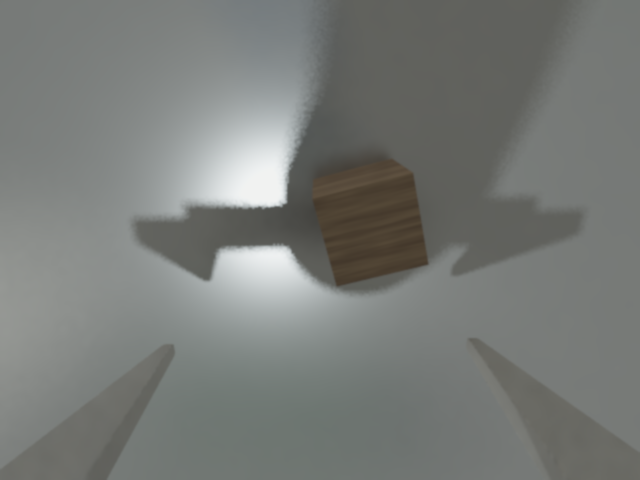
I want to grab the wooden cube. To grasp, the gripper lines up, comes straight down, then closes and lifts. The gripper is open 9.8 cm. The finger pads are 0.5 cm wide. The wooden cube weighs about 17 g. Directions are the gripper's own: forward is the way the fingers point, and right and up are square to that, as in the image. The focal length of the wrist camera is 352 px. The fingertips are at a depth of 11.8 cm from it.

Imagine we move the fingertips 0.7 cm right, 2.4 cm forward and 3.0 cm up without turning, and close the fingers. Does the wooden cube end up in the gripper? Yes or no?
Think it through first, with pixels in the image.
Open fingertips: [205, 239] and [469, 234]
Their height above the table: 1.2 cm
Way in: clear.
The fingers overlap it by 1.9 cm from their tips.
Width at the pads: 3.0 cm
Once gripped, the pads press on it head-on.
Weight: about 17 g
Center of mass: [366, 218], 0.9 cm horizontally from the middle of where it's gripped
The pads can hold that.
Answer: Yes

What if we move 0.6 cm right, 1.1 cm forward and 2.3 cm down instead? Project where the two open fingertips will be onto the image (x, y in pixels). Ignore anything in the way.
[210, 379] and [464, 374]

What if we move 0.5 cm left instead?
[159, 349] and [451, 343]

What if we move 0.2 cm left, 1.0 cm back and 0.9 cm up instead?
[149, 343] and [475, 337]

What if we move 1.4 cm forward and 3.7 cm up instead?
[172, 230] and [463, 224]
